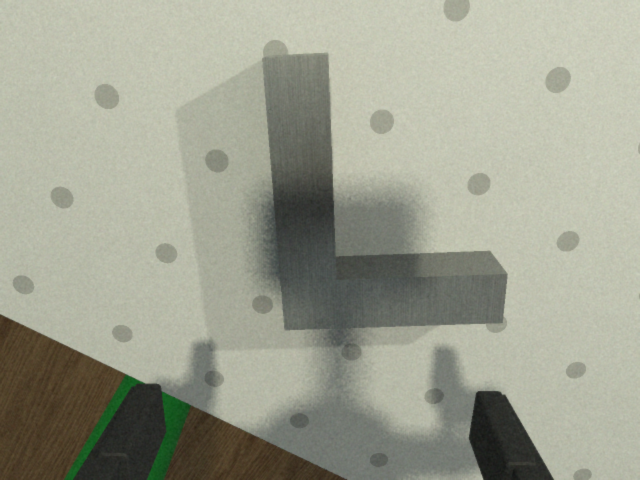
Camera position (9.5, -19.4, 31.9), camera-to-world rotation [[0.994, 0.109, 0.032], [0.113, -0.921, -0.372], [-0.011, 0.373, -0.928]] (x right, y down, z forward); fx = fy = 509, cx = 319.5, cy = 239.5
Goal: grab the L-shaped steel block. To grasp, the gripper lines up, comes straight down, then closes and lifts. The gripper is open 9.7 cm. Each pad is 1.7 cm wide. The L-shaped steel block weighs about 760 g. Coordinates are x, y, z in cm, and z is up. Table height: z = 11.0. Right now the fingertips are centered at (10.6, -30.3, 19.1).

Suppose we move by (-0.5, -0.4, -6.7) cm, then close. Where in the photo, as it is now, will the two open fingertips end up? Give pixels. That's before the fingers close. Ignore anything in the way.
(196, 309) and (417, 314)

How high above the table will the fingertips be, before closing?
1.4 cm

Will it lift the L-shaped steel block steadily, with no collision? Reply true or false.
false
